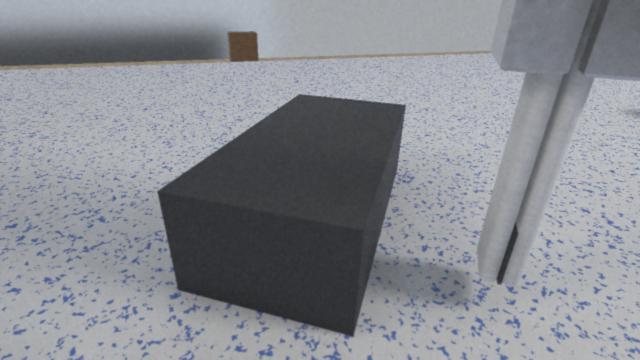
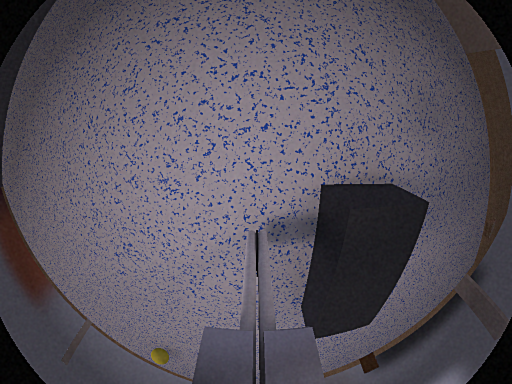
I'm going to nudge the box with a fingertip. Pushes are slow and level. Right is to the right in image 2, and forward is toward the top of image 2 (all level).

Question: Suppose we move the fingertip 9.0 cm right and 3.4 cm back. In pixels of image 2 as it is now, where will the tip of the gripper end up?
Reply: [356, 267]

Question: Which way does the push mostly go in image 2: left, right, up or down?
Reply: right

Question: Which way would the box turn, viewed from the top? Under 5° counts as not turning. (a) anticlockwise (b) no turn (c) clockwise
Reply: b
